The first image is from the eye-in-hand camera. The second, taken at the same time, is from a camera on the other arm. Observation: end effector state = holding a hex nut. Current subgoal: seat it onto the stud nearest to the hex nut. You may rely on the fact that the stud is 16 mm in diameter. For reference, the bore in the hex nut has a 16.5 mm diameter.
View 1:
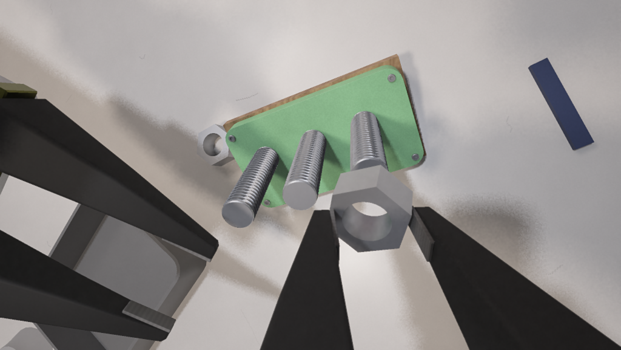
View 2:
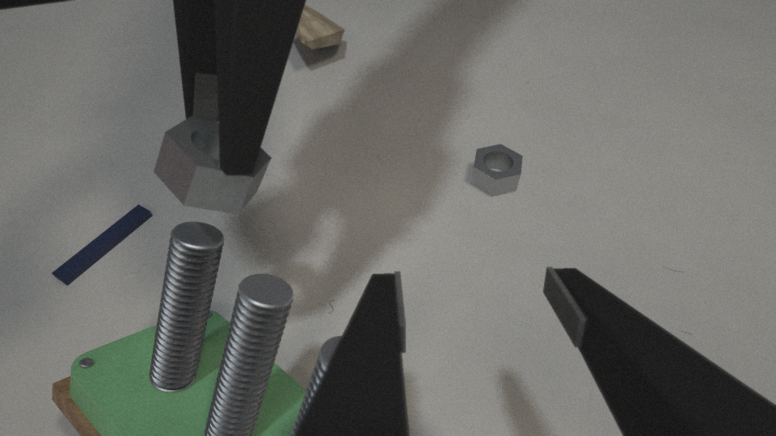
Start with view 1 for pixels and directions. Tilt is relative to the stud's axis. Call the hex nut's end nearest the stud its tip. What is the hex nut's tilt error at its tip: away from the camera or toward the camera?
The tip is off by 3° toward the camera.
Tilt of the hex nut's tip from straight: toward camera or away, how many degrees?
Toward, 3°
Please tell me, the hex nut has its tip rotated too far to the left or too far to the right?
Too far to the right.
